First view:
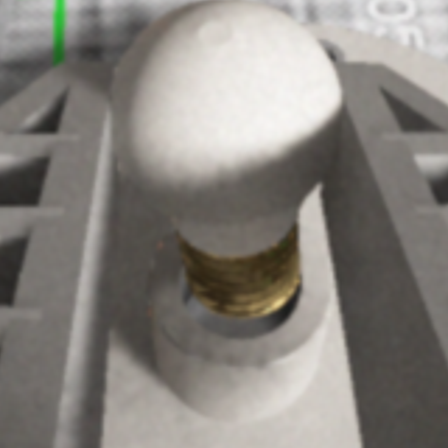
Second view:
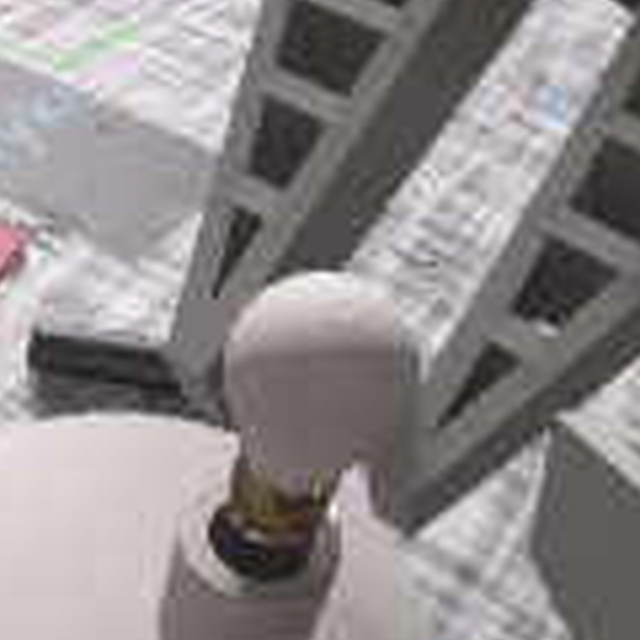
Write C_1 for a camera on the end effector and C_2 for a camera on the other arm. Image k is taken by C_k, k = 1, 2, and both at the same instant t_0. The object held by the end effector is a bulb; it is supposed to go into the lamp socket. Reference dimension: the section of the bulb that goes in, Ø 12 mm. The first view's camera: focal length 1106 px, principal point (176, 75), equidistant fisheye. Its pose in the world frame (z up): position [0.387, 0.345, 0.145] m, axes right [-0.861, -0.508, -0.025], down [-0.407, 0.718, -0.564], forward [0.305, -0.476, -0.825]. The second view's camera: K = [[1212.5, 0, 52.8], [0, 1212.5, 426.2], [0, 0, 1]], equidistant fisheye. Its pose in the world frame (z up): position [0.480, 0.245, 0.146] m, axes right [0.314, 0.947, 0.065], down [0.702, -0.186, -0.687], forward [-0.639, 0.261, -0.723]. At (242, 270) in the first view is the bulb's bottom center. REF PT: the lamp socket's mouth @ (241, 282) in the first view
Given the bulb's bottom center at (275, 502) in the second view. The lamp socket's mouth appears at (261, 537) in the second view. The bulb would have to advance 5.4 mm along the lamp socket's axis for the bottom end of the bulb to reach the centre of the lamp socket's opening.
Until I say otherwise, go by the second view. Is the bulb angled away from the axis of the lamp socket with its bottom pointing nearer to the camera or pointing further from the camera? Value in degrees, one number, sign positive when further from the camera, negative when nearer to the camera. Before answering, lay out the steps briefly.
Bottom at (275, 502)
30 mm back along its center line: (334, 338)
If it were straight, that would be at (335, 303)
The difference has a component of 30.5 px nearer to the camera
At about 6.54 px/mm, that's 30.5 / 6.54 = 4.7 mm
Its top leans asin(4.7 / 30) = 9° that way, so its bottom points further from the camera
=> 9
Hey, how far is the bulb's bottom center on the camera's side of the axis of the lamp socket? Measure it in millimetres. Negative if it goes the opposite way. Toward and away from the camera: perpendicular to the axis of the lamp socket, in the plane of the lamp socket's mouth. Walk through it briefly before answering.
The second view: bottom at (275, 502), lamp socket at (261, 537)
The first view: bottom at (242, 270), lamp socket at (241, 282)
Let g be the gap along the axis, d the offset away from the second view's camera, and s the offset to the right in the second view
s ≈ 0.4 mm
In the second view it looks 4.2 mm out along the axis: 0.65 g + 0.76 d = 4.2
In the first view it looks 1.2 mm out along the axis: 0.4 g - 0.82 d - 0.4 s = 1.2
Solving: g = 5.3 mm, d = 1.0 mm
=> -1.0
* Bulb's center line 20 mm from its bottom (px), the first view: (229, 148)
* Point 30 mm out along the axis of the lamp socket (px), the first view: (250, 135)
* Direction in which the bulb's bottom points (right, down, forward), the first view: [0.11, 0.67, 0.74]
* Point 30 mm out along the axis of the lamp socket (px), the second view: (318, 349)
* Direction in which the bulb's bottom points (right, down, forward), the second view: [-0.04, 0.57, 0.82]
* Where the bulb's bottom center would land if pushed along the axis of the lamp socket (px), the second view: (266, 532)
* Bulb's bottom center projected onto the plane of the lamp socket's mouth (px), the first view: (241, 291)
